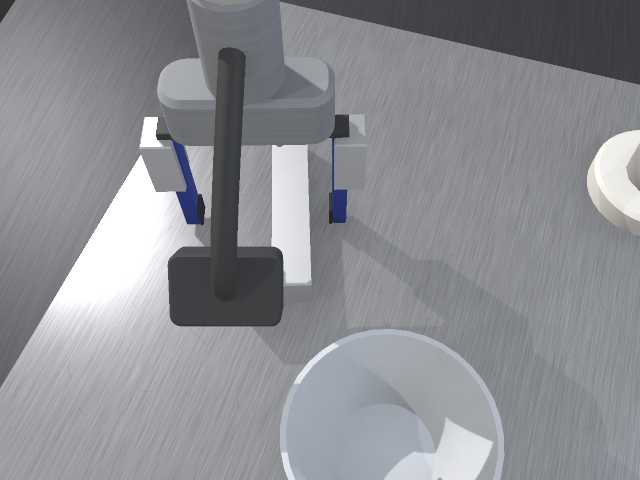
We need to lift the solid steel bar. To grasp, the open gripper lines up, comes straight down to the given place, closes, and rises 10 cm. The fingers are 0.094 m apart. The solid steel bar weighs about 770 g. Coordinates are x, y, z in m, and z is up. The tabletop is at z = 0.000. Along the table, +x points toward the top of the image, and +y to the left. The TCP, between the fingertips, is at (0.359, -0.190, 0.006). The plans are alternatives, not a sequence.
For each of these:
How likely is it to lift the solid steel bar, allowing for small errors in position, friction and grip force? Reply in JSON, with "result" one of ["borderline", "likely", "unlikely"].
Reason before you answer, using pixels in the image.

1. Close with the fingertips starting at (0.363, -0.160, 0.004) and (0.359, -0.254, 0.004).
Open fingertips: (228, 213) and (352, 216)
Their height above the table: 0.004 m
Way in: clear.
The fingers overlap it by 0.023 m from their tips.
Width at the pads: 0.028 m
Once gripped, the pads press on it head-on.
Weight: about 770 g
Center of mass: (291, 211), 0.003 m horizontally from the middle of where it's gripped
The pads can hold that.
Answer: {"result": "likely"}

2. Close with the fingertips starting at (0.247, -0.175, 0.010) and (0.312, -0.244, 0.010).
Open fingertips: (237, 354) and (339, 268)
Their height above the table: 0.010 m
Way in: clear.
The fingers overlap it by 0.017 m from their tips.
They only catch its edge, so the first finger pushes it aside.
Answer: {"result": "unlikely"}

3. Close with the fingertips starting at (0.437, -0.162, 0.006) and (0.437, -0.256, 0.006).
Open fingertips: (235, 135) and (351, 133)
Their height above the table: 0.006 m
Way in: clear.
Between the pads: nothing. They close 0.002 m to the side of it.
Answer: {"result": "unlikely"}

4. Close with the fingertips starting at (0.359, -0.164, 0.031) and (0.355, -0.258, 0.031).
Open fingertips: (227, 198) and (358, 201)
Their height above the table: 0.031 m
Way in: clear.
Between the pads: nothing. They close 0.004 m short of it.
Answer: {"result": "unlikely"}
